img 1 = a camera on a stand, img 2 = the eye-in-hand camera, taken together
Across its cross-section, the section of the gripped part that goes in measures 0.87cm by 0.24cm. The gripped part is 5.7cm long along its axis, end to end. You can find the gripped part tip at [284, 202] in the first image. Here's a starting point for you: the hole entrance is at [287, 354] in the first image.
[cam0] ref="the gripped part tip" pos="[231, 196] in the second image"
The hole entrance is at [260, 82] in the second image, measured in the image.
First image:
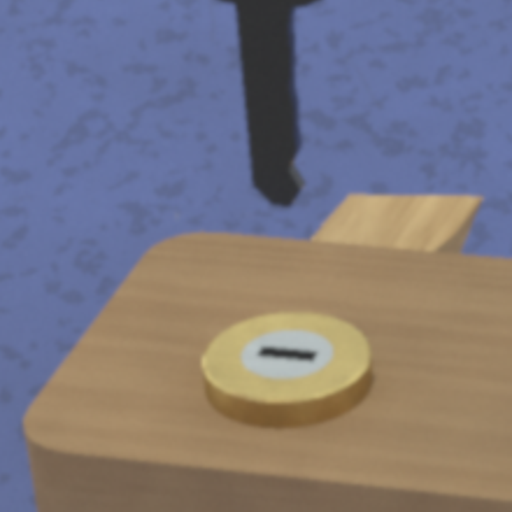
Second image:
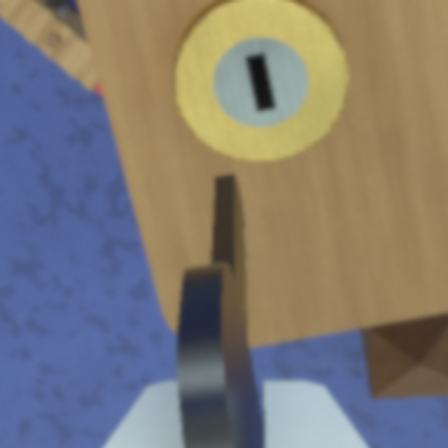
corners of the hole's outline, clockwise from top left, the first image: [262, 346], [318, 351], [312, 361], [256, 356]
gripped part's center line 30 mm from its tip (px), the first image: [268, 14]
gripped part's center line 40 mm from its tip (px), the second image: [229, 397]
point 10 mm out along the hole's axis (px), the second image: [263, 106]
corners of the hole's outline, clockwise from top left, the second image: [244, 56], [264, 52], [276, 108], [256, 112]
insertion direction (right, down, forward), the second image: [-0.01, -0.33, 0.94]
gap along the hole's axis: 30.3 mm
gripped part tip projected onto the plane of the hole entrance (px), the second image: [230, 107]
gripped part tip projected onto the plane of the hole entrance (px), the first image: [296, 373]

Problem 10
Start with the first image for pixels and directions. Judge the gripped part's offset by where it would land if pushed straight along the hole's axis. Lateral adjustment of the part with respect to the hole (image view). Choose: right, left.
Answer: Left

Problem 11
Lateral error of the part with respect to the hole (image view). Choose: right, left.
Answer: Right

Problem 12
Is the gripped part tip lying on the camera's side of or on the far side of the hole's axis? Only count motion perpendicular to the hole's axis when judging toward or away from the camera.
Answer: camera's side

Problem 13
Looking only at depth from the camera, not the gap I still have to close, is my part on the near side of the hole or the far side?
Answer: It's on the near side.

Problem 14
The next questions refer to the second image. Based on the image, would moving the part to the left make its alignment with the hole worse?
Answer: Yes
